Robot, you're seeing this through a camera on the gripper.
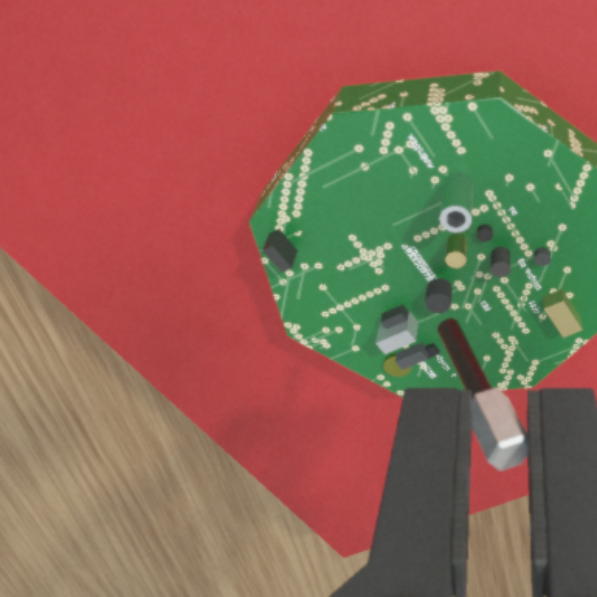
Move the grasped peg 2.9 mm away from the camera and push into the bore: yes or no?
No. Swing the grasped peg's back end 21.5° left, pivoting on its tip. Then make that move, and guide it straight in.

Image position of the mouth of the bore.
(455, 219)

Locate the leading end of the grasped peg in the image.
(448, 327)

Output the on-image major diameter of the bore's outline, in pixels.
20 px

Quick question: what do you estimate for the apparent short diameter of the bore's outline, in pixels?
17 px

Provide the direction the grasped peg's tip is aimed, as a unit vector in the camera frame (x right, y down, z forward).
[-0.37, -0.54, 0.76]

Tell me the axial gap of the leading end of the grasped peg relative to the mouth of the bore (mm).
37.5 mm

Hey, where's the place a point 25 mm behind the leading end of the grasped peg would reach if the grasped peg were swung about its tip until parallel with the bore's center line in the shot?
(439, 439)
